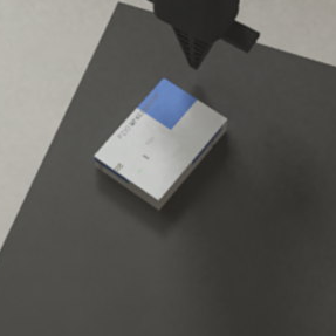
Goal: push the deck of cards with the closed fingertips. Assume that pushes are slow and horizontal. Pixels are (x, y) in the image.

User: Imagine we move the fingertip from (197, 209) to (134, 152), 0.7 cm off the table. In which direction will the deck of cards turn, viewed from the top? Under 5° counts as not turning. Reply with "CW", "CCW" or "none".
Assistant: CW
